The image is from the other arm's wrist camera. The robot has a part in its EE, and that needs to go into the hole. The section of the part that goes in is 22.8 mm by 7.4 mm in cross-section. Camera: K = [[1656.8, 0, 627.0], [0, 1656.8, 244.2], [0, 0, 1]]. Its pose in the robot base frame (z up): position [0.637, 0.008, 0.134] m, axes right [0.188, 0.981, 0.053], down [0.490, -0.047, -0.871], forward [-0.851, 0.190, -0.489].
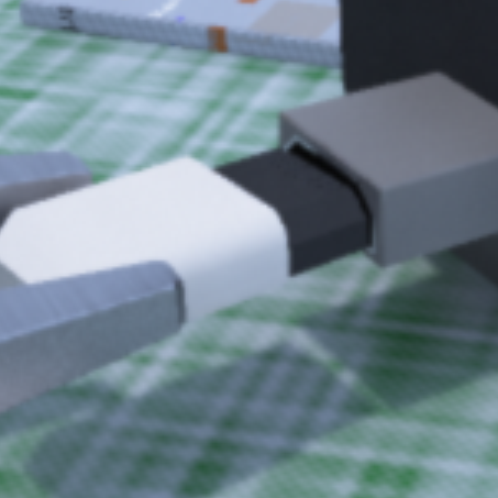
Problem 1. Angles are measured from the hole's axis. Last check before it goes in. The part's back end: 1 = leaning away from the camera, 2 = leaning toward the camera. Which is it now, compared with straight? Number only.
2

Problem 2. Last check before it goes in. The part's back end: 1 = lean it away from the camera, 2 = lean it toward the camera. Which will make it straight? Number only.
1

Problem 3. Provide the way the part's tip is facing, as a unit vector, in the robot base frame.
[-0.55, 0.84, 0.00]

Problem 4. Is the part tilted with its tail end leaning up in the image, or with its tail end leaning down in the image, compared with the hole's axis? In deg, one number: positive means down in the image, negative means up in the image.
2.8

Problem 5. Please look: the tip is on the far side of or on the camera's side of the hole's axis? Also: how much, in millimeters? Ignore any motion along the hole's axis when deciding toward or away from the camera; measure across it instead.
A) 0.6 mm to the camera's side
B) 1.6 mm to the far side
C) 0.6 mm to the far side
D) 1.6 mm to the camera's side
D

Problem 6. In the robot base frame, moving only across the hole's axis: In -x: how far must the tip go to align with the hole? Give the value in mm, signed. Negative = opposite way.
1.2
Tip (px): (316, 191)
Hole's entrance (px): (327, 188)
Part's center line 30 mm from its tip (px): (112, 261)
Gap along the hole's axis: 2.4 mm
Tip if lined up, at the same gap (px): (311, 192)
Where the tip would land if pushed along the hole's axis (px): (332, 187)
